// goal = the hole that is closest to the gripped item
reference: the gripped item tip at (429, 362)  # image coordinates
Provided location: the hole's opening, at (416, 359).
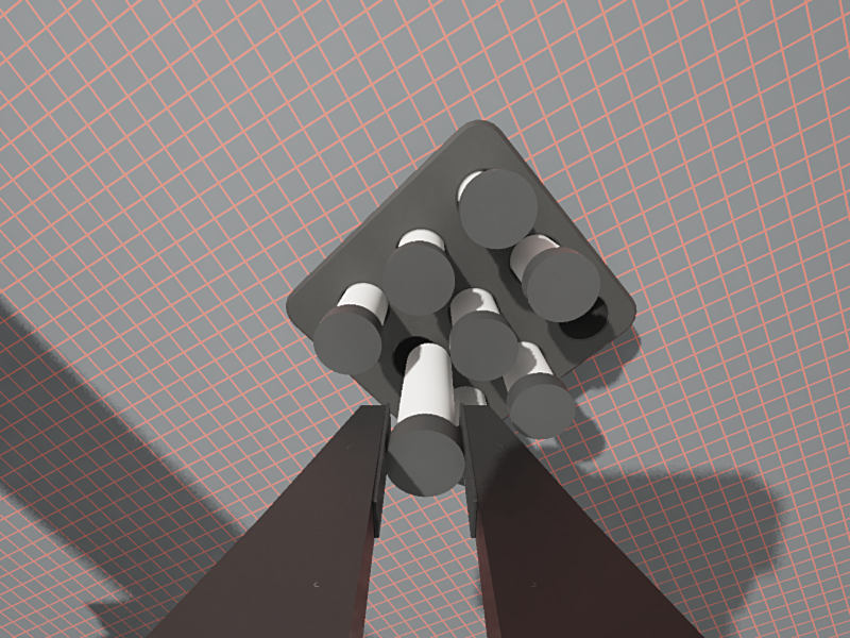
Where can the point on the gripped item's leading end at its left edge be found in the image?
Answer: (409, 362)
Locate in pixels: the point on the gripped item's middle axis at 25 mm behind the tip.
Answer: (427, 401)
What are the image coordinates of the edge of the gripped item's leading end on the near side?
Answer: (429, 344)
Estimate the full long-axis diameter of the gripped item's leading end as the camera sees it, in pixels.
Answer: 40 px
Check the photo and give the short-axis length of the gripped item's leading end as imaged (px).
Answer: 36 px
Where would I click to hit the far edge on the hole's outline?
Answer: (416, 380)
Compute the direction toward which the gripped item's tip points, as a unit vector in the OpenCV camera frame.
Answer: [0.03, -0.33, 0.94]
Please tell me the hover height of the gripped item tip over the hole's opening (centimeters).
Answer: 0.1 cm
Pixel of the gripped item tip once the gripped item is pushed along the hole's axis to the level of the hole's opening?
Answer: (429, 361)
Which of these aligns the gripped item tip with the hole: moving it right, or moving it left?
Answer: Left
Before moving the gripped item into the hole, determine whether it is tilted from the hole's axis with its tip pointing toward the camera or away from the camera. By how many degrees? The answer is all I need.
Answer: Away, 1°
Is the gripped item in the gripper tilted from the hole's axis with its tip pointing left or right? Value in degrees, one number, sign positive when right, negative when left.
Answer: 1
